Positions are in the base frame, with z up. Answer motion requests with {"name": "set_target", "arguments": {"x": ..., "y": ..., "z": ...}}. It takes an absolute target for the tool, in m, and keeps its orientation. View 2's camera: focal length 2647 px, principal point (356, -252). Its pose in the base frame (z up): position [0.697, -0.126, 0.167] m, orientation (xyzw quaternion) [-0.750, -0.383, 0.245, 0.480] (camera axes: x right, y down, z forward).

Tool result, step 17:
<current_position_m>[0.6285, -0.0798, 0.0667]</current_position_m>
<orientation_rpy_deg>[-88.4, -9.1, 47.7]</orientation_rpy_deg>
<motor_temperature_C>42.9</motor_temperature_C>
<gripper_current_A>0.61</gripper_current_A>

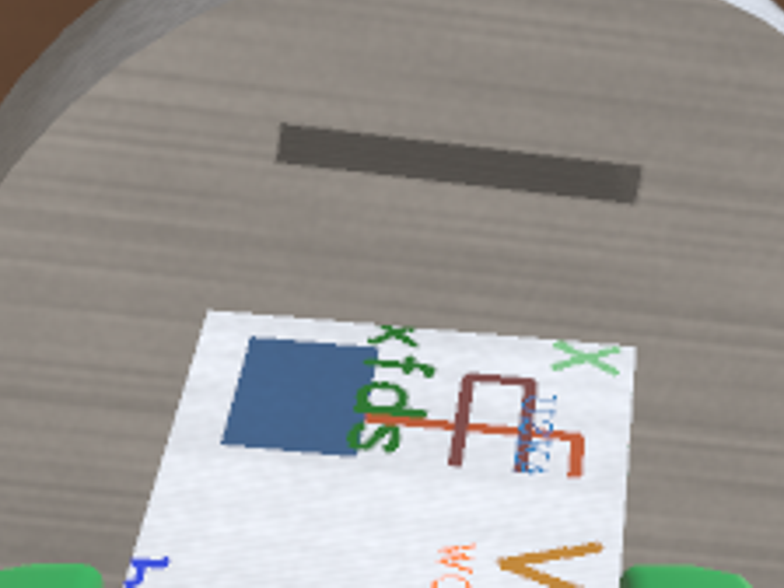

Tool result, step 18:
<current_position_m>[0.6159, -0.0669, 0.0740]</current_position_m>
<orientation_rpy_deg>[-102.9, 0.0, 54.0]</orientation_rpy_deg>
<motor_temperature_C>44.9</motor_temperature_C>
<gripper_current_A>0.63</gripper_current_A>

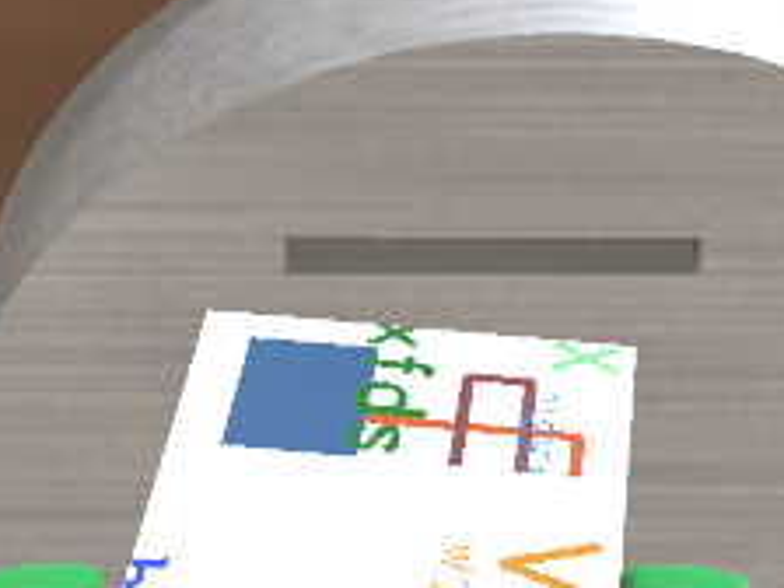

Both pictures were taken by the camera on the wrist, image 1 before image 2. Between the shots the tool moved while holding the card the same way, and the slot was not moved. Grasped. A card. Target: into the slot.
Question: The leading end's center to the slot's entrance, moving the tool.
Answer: {"name": "set_target", "arguments": {"x": 0.6110, "y": -0.0577, "z": 0.0729}}

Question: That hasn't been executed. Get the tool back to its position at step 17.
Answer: {"name": "set_target", "arguments": {"x": 0.6285, "y": -0.0798, "z": 0.0667}}

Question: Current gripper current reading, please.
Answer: 0.63 A
